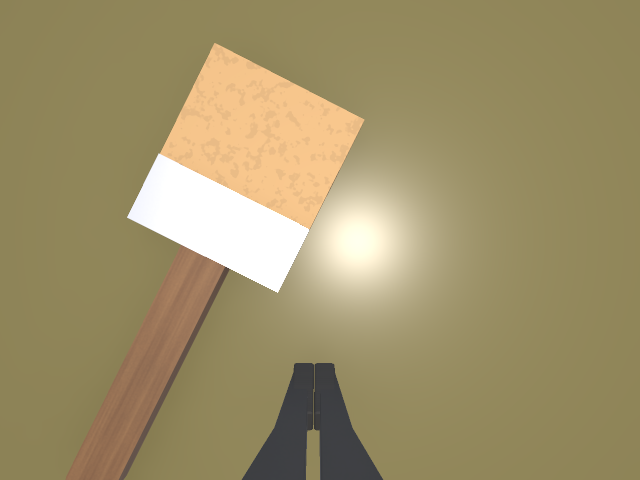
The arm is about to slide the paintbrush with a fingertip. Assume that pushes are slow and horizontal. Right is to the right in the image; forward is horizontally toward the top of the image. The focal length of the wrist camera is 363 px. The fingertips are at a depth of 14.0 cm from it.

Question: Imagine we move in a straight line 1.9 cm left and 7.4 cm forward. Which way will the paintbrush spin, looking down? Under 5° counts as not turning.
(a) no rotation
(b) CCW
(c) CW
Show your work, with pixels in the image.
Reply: The push goes from (314, 370) to (264, 178).
In the image, it goes mostly up.
The center of mass is at (214, 241).
The push's line passes right of the center of mass.
Pushing up, right of the center of mass, turns it counterclockwise.
Answer: b
